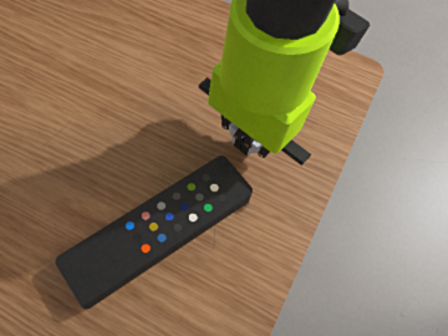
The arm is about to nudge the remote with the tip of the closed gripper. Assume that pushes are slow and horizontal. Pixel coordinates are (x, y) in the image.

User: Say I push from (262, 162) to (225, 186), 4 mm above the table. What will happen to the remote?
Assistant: It slides along with almost no turn.
